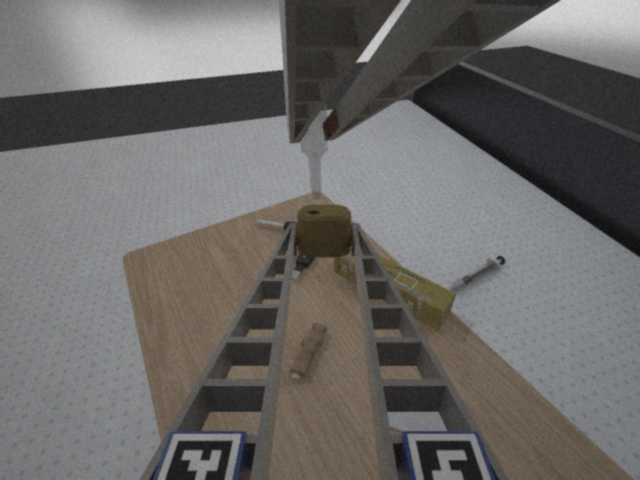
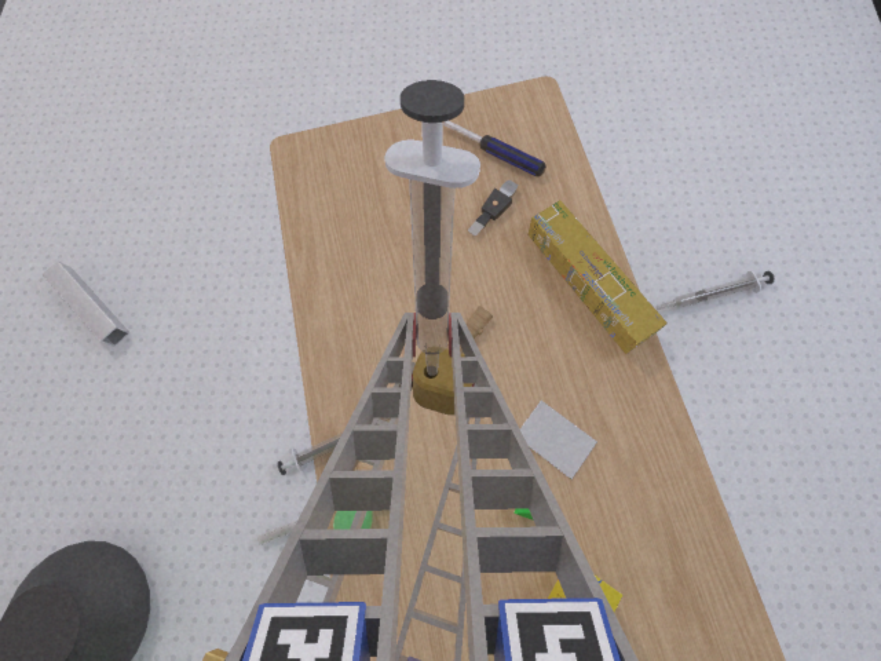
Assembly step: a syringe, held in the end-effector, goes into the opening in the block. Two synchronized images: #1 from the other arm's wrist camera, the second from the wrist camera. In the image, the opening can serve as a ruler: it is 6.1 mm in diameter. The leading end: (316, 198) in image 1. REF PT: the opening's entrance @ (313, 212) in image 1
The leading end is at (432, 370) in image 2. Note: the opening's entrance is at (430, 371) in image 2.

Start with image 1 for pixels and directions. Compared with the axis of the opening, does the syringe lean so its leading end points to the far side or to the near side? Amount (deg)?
far side, 1 degree
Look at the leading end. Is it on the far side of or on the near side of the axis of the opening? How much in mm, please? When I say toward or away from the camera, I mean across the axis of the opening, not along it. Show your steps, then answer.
Image 1: leading end at (316, 198), opening at (313, 212)
Image 2: leading end at (432, 370), opening at (430, 371)
Let g be the gap along the axis, d the offset away from image 1's camera, and s the offset to the right in image 1
s ≈ 1.4 mm
In image 1 it looks 5.9 mm out along the axis: 0.95 g + 0.31 d = 5.9
In image 2 it looks 0.5 mm out along the axis: 0.49 g + 0.85 d - 0.2 s = 0.5
Solving: g = 7.3 mm, d = -3.3 mm
So: near side, 3.3 mm
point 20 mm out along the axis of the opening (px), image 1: (312, 167)
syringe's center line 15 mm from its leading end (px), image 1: (315, 163)
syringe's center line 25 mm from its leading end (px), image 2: (432, 334)
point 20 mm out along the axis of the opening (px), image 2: (432, 345)
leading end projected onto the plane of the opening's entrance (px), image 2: (431, 379)
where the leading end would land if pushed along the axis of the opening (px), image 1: (316, 214)
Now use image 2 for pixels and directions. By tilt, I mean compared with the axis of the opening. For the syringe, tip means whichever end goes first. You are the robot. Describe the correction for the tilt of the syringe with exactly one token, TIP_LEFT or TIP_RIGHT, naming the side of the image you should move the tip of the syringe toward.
TIP_LEFT
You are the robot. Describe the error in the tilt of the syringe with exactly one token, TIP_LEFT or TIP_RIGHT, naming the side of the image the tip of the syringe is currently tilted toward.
TIP_RIGHT
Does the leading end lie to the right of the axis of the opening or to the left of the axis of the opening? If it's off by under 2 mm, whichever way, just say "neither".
neither
